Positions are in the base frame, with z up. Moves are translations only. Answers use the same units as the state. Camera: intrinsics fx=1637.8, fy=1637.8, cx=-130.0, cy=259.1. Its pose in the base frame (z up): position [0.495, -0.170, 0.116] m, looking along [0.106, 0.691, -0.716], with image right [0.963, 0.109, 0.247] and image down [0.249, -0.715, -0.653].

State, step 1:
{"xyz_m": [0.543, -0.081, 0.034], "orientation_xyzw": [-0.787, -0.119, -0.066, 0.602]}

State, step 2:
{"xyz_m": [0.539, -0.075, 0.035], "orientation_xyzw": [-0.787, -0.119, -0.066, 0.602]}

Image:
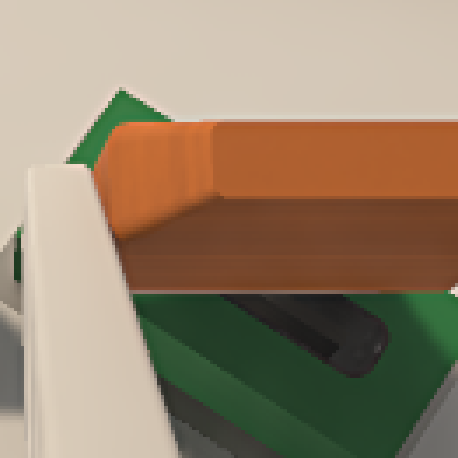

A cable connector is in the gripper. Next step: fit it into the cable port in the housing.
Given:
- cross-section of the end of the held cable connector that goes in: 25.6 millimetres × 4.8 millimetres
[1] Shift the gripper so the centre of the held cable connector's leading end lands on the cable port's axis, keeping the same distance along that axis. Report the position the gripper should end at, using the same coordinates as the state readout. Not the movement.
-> [0.540, -0.075, 0.035]
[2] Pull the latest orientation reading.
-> [-0.787, -0.119, -0.066, 0.602]
